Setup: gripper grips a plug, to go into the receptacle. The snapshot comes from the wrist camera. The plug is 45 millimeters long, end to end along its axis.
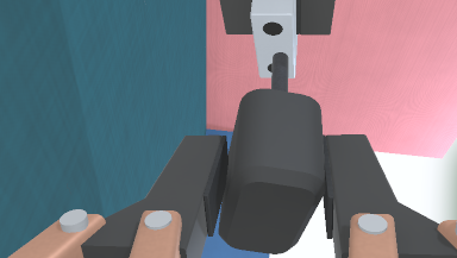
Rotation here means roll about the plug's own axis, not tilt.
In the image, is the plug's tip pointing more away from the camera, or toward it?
Away
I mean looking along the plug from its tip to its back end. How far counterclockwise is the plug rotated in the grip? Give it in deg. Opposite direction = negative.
15
